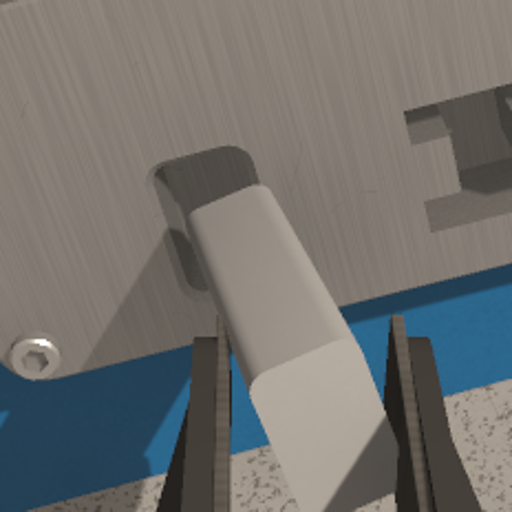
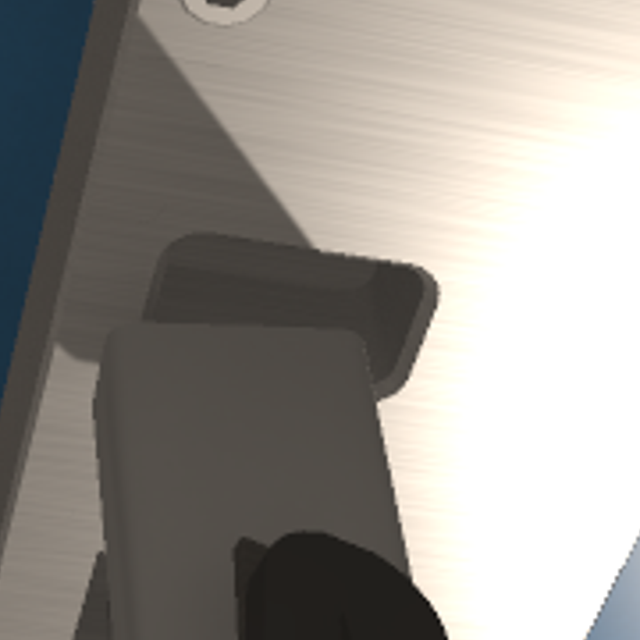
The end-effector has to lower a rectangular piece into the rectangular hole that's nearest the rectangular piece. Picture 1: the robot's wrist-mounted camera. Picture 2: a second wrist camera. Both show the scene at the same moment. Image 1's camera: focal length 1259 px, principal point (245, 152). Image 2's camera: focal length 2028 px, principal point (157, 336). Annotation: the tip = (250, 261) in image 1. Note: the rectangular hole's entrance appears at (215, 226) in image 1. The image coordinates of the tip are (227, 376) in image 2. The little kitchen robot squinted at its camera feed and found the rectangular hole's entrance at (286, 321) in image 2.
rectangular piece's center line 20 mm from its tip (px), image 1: (286, 340)
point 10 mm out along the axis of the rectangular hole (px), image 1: (219, 270)
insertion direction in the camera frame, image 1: [-0.06, -0.47, 0.88]
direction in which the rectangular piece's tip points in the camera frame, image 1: [-0.20, -0.36, 0.91]
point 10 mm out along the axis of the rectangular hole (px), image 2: (300, 407)
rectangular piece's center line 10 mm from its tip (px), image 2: (242, 483)
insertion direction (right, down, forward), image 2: [-0.05, -0.63, 0.78]
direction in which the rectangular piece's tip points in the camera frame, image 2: [-0.09, -0.76, 0.65]
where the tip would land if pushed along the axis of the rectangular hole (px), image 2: (223, 346)
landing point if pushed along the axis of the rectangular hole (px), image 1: (248, 246)

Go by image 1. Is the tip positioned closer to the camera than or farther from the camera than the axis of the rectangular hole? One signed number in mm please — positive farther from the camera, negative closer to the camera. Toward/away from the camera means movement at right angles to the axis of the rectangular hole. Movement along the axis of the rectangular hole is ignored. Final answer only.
3.5

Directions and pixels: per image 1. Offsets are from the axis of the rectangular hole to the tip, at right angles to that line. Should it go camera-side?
Yes.

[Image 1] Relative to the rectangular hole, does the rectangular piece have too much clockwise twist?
No.

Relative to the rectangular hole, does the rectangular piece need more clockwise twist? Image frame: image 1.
Yes.

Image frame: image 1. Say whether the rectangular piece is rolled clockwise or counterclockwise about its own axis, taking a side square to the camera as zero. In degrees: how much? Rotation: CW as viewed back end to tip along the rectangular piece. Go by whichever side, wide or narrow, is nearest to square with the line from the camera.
2° clockwise

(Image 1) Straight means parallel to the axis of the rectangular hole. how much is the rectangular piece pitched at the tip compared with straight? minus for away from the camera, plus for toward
-6°

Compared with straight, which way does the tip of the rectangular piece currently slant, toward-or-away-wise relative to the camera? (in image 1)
Away from the camera

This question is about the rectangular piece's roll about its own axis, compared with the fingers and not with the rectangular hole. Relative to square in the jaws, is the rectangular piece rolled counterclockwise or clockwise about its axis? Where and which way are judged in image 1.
counterclockwise

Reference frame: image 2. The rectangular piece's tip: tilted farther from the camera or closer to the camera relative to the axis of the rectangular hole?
closer

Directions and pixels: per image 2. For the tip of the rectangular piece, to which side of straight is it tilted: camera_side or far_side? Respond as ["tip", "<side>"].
["tip", "camera_side"]
